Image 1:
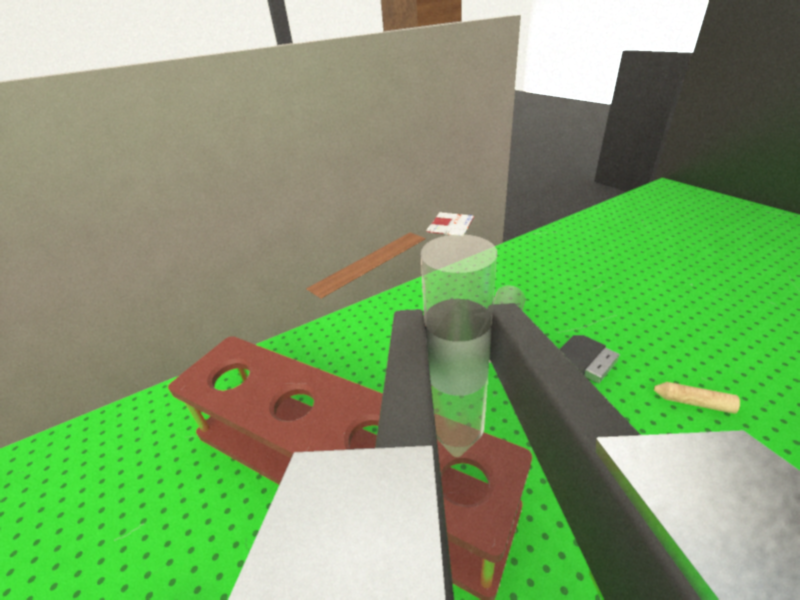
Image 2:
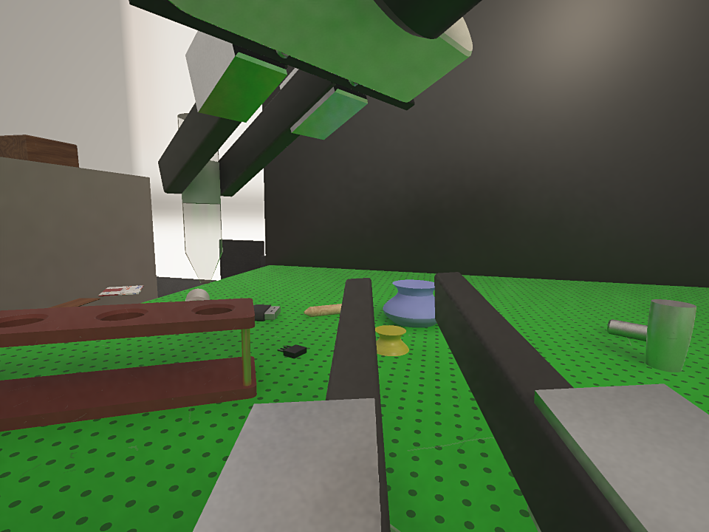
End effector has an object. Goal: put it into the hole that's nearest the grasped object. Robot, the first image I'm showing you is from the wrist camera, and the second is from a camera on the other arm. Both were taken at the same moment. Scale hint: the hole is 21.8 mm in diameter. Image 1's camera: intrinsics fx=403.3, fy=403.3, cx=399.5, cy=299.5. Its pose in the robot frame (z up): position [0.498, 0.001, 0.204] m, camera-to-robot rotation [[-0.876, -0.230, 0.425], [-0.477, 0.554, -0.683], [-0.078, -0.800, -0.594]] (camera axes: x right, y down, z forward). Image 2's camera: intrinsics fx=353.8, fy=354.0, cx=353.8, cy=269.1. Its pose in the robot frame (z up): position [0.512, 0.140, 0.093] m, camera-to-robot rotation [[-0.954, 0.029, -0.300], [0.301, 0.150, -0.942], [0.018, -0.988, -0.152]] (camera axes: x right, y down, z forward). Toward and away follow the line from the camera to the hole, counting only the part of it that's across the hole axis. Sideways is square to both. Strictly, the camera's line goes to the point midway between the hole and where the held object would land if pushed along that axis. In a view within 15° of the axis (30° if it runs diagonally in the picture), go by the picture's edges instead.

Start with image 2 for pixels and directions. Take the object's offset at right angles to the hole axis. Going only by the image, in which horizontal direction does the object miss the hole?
Leftward

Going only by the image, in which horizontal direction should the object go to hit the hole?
Rightward
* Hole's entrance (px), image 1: (464, 477)
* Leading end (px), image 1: (456, 451)
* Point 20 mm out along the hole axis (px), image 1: (465, 451)
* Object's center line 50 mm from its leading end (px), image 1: (457, 368)
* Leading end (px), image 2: (205, 283)
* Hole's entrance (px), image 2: (213, 309)
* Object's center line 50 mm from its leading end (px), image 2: (201, 200)
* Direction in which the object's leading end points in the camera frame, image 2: [-0.02, 0.99, 0.15]
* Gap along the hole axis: 16.5 mm
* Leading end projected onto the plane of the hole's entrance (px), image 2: (206, 309)
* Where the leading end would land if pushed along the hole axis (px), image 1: (456, 472)
